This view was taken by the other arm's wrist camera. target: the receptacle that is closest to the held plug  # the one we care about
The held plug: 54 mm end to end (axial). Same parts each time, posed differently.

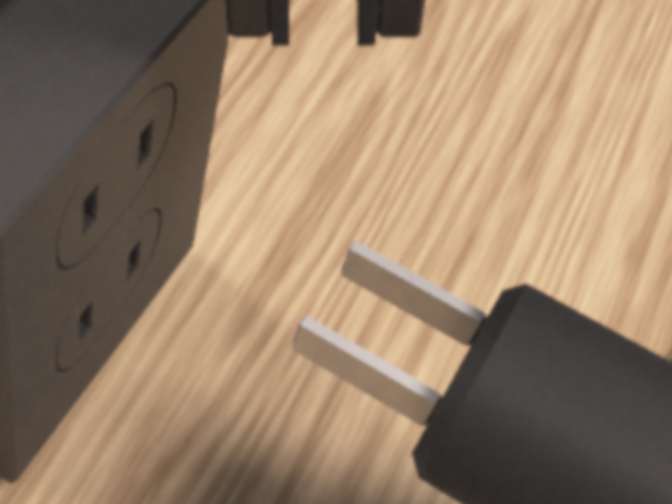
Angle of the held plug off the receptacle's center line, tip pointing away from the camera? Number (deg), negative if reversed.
0

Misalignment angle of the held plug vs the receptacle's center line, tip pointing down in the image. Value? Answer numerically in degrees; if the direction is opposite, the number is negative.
0
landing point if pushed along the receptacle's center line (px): (117, 177)
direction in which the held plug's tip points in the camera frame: [-0.84, -0.47, 0.27]

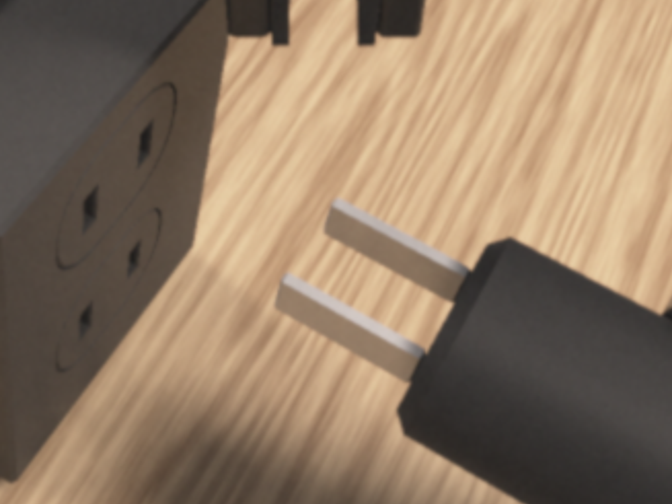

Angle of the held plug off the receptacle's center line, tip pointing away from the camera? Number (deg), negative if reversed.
0

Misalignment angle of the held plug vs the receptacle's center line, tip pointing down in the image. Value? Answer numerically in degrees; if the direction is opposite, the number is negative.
0
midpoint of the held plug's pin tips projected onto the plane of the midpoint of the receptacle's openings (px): (124, 150)
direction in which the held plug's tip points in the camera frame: [-0.85, -0.46, 0.26]

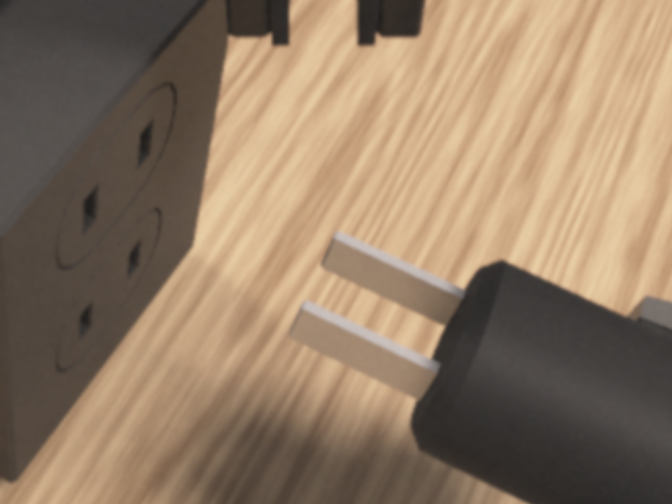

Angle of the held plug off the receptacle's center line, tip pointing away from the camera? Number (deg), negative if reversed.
-7

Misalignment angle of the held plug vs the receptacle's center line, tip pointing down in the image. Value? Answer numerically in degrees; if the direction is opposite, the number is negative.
4

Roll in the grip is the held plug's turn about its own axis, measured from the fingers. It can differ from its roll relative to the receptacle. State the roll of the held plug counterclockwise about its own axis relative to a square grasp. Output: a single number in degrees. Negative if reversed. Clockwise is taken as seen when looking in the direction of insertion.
-9
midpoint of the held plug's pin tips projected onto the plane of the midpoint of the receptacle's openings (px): (129, 178)
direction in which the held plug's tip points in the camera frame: [-0.90, -0.42, 0.15]

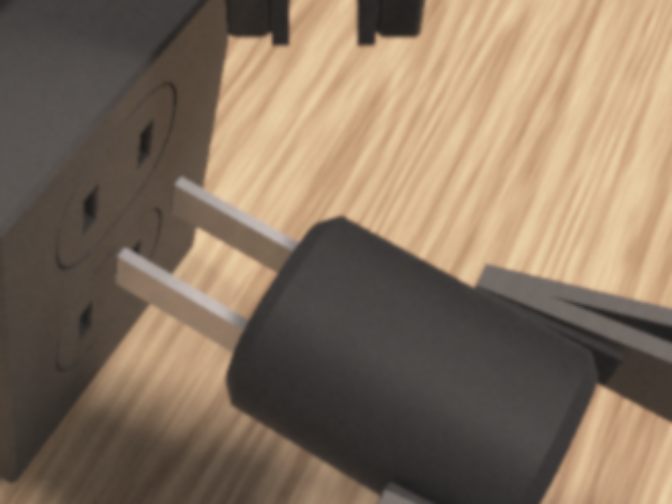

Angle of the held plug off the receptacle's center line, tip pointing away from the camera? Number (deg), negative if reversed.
0

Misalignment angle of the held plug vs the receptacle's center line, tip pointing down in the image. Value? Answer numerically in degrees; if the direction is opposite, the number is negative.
0

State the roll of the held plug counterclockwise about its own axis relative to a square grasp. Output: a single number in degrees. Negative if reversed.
0
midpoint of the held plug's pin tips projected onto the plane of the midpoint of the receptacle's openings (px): (95, 198)
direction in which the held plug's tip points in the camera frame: [-0.84, -0.47, 0.26]

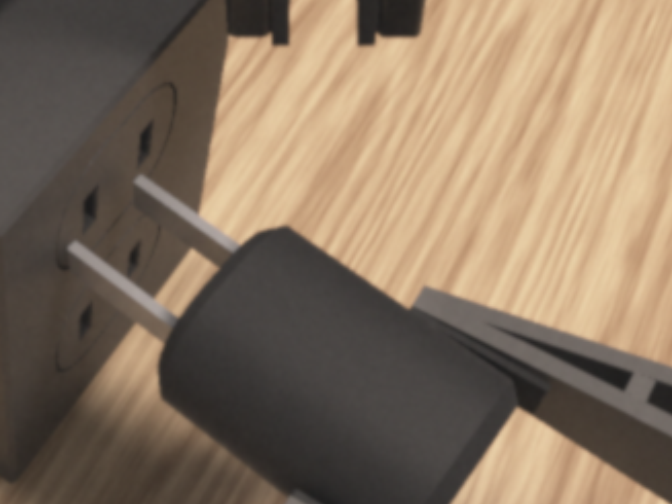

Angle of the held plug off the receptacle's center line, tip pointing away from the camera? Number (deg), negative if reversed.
4

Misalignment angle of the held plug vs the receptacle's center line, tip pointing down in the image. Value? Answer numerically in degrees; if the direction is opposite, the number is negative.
-6

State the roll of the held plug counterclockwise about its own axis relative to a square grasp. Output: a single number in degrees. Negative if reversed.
5
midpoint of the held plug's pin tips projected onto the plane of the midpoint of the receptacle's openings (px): (97, 217)
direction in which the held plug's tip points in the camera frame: [-0.77, -0.54, 0.34]

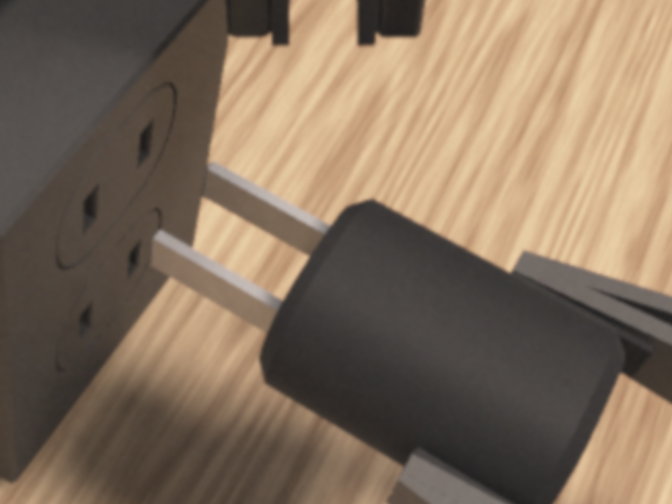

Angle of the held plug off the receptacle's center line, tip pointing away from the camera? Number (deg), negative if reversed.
0

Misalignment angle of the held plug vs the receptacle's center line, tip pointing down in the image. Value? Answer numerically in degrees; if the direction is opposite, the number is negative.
0

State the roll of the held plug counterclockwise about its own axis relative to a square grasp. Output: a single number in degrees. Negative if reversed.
0
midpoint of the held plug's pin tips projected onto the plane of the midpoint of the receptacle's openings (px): (118, 176)
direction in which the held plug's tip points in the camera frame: [-0.84, -0.47, 0.26]

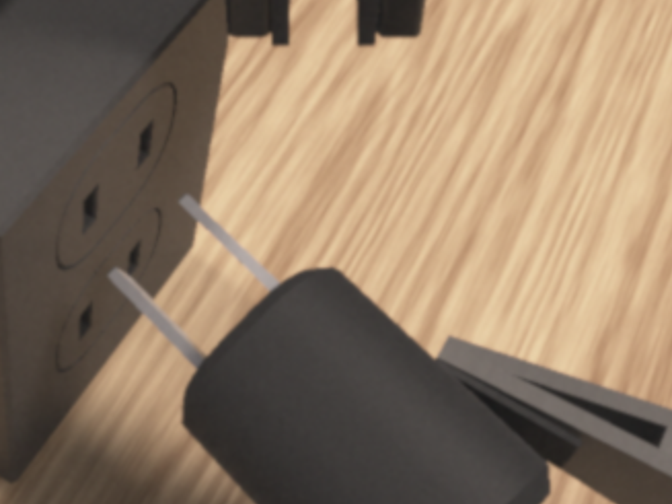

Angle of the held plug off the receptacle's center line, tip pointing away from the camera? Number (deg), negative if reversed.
8

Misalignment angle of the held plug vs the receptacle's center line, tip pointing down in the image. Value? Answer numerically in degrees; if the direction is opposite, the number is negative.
-14
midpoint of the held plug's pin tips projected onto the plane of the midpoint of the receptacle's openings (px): (99, 208)
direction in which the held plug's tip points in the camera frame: [-0.66, -0.63, 0.40]

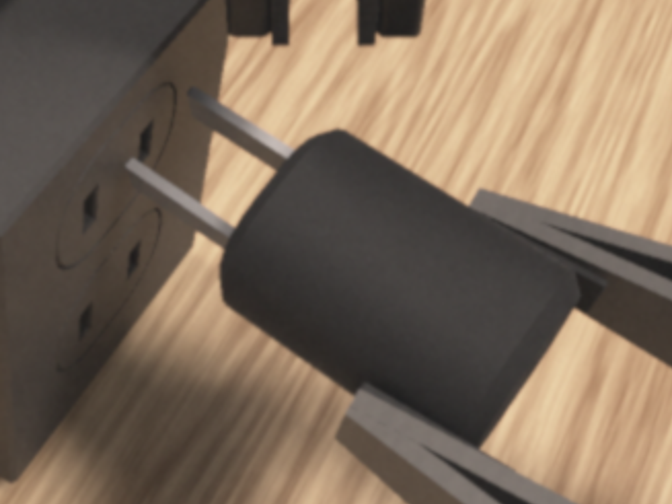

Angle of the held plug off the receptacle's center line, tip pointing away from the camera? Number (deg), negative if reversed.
6

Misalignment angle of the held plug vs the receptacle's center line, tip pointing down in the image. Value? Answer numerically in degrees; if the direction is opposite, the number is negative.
-4

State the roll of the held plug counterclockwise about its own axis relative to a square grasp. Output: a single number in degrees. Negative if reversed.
15
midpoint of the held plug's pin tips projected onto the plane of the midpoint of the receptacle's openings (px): (152, 130)
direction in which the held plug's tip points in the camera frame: [-0.78, -0.52, 0.36]
